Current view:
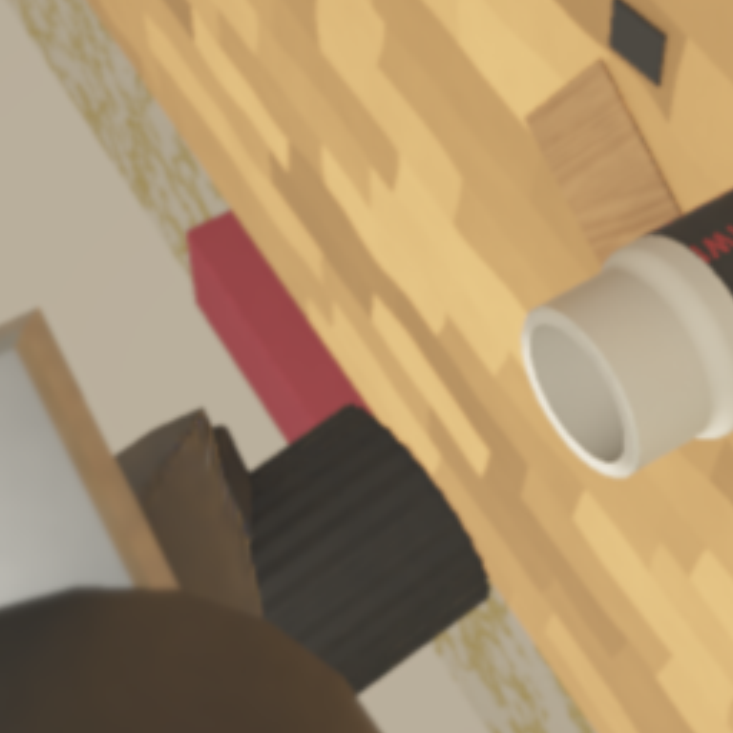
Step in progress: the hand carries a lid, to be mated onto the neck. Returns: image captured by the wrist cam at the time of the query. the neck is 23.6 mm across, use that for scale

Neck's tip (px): (575, 394)
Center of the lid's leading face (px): (414, 502)
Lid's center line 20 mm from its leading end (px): (278, 599)
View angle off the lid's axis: 77.1 degrees
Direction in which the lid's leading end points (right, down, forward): [0.81, -0.56, 0.18]
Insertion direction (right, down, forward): [0.87, -0.45, 0.21]
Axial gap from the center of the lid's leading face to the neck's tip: 24.7 mm
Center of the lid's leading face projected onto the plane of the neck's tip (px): (585, 407)
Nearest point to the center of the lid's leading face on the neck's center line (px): (405, 487)
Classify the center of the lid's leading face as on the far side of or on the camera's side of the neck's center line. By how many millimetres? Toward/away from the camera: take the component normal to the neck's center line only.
Camera's side, 0.6 mm
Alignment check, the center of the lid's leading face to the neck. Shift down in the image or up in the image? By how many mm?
Up, 2.0 mm
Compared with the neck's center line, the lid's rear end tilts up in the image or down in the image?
Down
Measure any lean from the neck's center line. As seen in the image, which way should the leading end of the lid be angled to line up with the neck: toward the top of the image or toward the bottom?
bottom
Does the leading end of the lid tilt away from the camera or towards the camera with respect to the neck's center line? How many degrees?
Towards, 2.4 degrees
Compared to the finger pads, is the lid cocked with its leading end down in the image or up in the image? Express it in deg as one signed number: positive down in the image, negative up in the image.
-7.0
